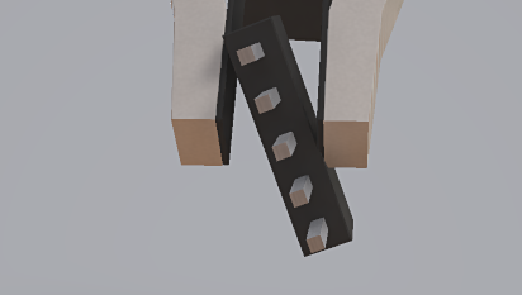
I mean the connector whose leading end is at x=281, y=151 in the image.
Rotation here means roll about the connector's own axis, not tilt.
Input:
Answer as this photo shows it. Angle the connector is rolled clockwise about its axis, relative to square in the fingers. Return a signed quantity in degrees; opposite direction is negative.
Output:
-21

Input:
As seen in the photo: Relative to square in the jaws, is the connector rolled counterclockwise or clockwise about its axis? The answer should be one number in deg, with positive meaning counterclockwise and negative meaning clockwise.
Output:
21

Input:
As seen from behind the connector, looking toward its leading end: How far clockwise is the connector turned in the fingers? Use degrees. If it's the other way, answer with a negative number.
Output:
21
